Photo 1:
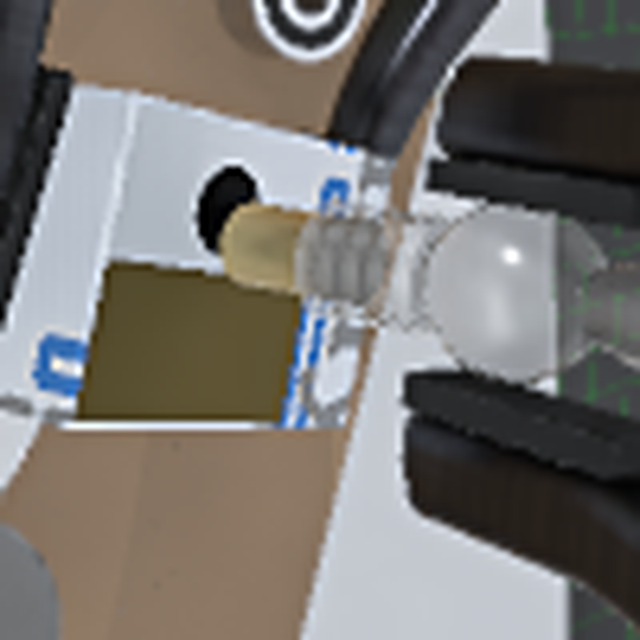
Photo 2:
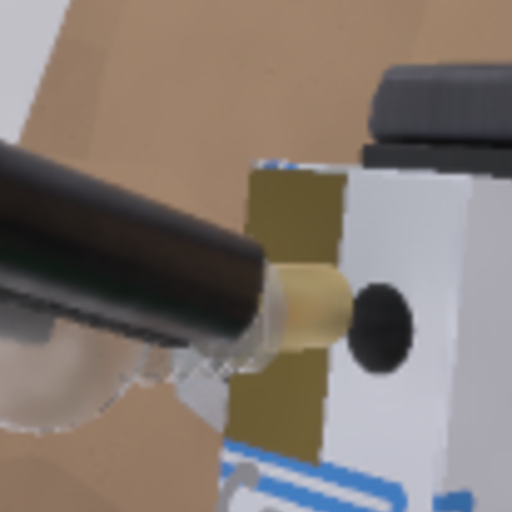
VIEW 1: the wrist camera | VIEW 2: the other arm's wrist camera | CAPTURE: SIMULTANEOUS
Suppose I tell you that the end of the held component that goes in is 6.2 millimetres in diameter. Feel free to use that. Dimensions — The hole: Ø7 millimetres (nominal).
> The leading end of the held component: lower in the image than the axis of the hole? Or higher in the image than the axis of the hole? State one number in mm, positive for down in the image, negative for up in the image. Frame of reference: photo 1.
2
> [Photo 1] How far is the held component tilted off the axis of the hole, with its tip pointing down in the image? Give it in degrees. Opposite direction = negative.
1
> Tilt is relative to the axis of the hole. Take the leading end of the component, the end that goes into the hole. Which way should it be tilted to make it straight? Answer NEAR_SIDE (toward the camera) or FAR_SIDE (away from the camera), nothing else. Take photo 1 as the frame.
FAR_SIDE
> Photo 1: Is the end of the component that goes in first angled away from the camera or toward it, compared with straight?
toward
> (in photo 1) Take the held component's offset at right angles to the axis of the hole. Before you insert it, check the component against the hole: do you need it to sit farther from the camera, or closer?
Farther
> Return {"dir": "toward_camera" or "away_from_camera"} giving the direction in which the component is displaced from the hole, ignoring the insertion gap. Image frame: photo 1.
{"dir": "toward_camera"}
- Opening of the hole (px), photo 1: (228, 210)
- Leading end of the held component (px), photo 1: (246, 242)
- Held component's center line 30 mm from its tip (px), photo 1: (600, 305)
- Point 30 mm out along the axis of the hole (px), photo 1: (557, 268)
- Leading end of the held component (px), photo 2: (325, 304)
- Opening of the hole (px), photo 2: (378, 328)
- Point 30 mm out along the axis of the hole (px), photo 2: (21, 338)
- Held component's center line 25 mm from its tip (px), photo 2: (23, 326)
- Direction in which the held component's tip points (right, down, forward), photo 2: [0.65, 0.05, 0.76]
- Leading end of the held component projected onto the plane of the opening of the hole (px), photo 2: (360, 304)
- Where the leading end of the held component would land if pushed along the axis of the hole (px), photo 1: (209, 235)
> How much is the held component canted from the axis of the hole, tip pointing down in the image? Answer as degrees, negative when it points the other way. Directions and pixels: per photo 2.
-3
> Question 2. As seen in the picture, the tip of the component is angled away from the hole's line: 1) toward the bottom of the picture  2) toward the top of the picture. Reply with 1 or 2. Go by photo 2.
2
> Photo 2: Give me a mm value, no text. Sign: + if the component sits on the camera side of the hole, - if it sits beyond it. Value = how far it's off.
-2
